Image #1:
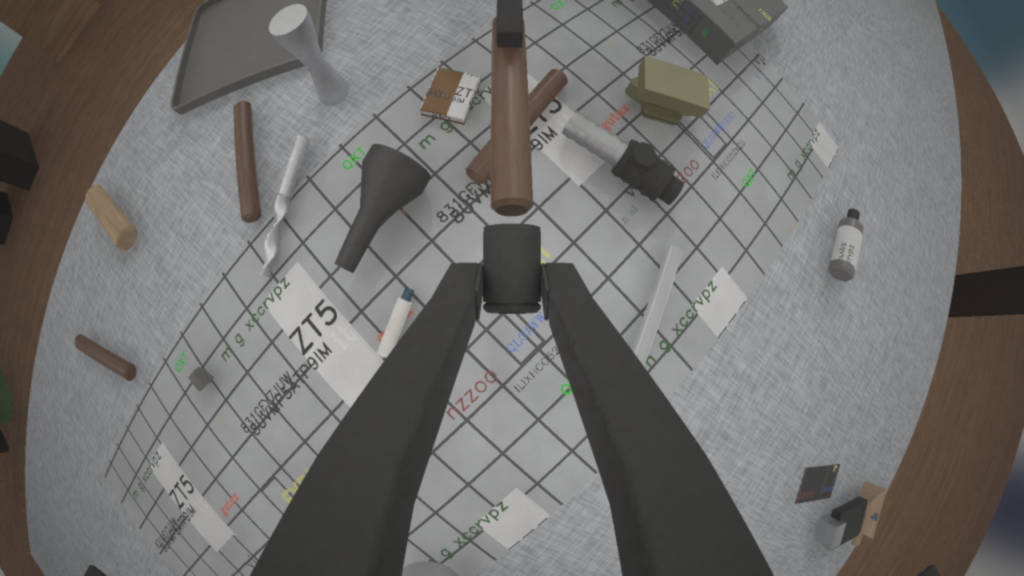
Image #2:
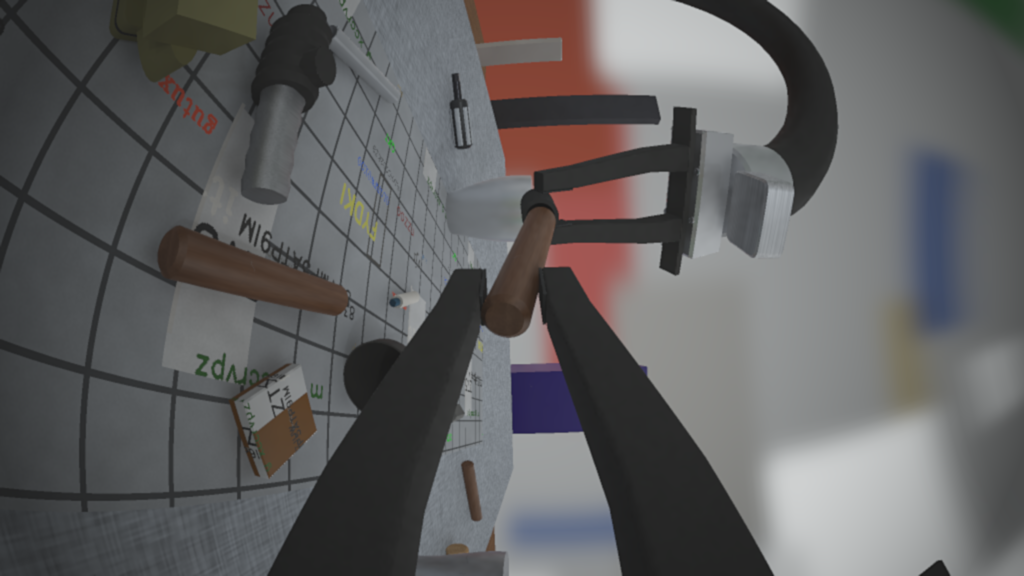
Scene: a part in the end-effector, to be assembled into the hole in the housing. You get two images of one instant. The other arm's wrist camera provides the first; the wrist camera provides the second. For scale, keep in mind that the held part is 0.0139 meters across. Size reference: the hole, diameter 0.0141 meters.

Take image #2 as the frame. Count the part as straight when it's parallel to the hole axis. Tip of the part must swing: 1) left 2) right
1
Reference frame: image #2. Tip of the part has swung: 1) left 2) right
2
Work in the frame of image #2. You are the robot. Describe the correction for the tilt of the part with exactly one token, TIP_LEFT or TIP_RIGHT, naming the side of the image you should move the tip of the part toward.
TIP_LEFT
